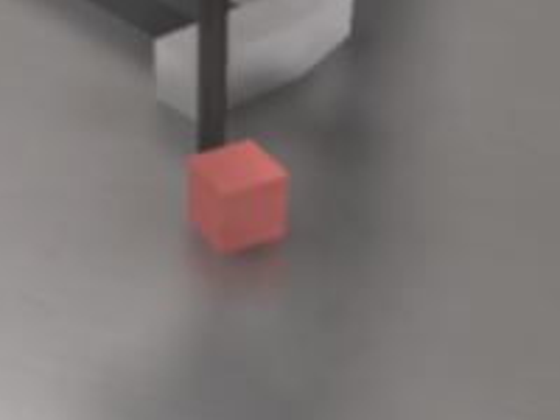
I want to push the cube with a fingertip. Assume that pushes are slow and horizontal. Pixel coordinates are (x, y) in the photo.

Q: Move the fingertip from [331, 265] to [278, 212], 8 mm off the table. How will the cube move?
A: It slides, and turns counterclockwise by about 20° (seen from above).
